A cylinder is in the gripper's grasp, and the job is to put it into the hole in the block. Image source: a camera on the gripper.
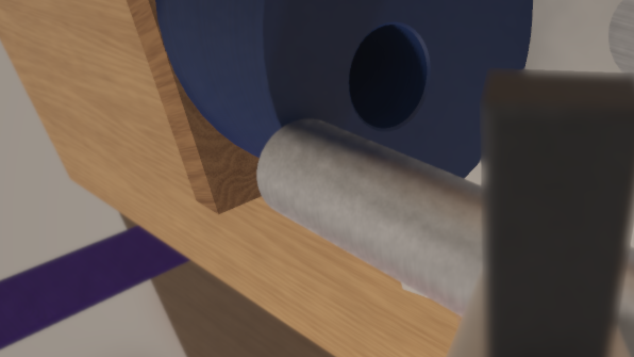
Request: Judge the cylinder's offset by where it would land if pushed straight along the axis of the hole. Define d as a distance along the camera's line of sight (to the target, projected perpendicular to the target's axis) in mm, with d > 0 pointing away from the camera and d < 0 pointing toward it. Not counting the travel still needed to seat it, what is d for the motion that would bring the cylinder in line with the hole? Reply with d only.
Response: 18.9

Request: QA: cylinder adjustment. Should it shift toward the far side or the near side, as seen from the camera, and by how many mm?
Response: Far side, 18.9 mm

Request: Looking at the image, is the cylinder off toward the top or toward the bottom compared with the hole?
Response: It's off toward the bottom of the image.
